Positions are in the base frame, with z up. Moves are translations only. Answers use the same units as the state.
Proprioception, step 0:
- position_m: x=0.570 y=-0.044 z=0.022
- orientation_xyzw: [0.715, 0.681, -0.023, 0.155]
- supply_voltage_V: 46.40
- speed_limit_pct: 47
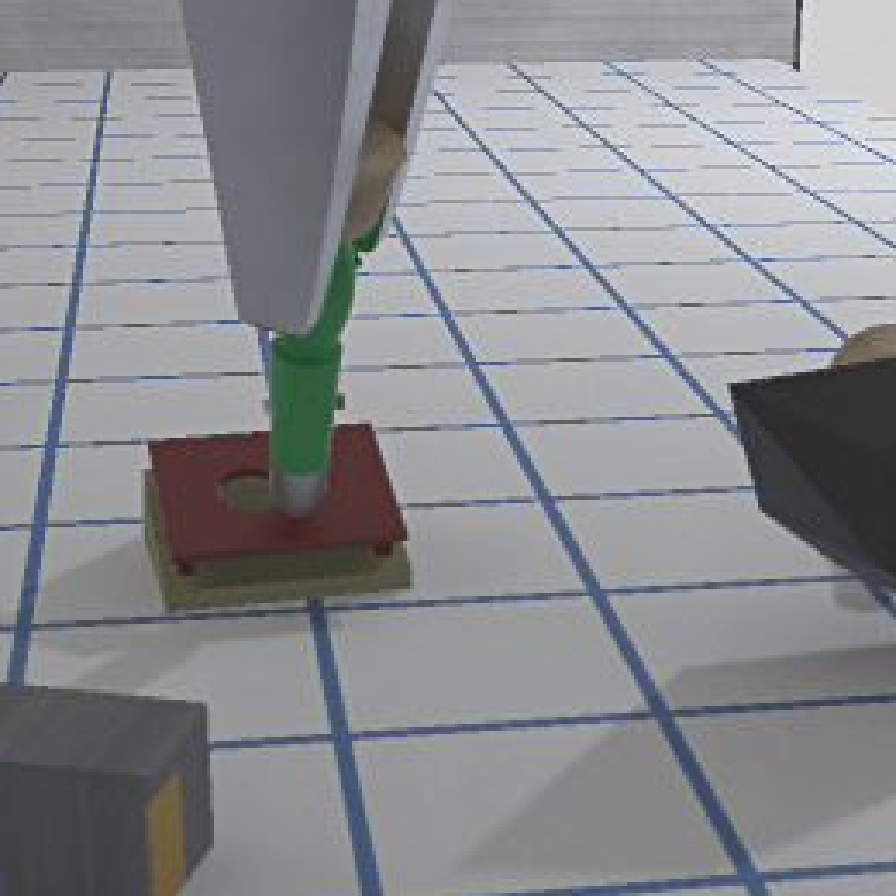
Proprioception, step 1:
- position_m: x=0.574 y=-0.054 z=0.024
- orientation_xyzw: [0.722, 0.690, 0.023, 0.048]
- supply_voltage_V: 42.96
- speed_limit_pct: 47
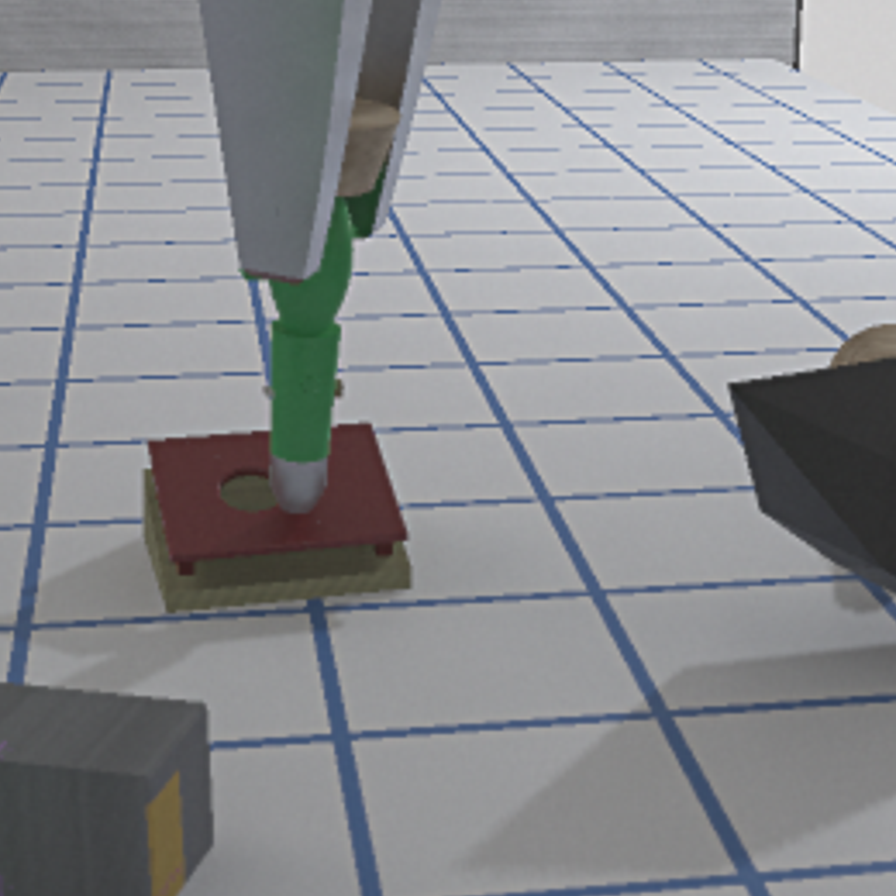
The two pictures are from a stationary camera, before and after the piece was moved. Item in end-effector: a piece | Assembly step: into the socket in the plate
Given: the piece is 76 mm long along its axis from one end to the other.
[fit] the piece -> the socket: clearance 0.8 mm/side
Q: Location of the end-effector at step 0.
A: x=0.570 y=-0.044 z=0.022
